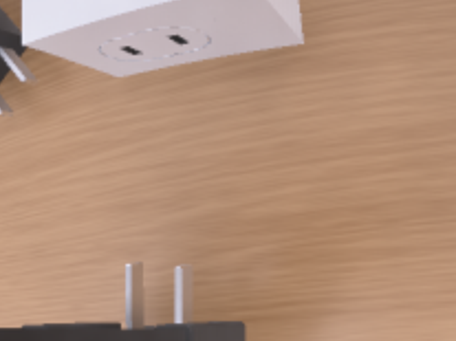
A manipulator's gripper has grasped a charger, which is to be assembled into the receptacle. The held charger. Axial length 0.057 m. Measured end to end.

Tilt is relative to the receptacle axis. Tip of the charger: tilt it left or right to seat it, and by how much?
Left by 4.7°
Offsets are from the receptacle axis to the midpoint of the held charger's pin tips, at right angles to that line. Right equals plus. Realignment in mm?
2.8 mm
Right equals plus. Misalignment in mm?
-2.8 mm
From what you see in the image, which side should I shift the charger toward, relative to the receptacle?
The right
